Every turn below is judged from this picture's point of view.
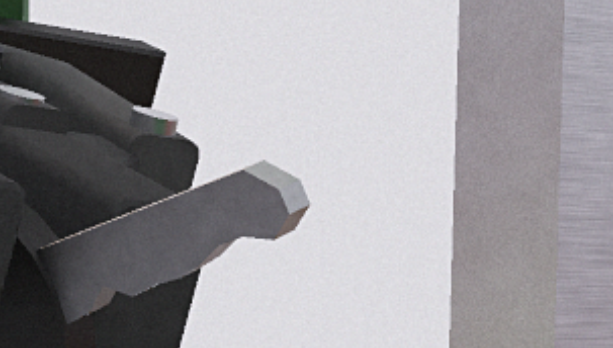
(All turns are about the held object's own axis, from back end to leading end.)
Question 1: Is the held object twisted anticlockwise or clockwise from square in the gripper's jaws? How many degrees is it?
anticlockwise, 26 degrees
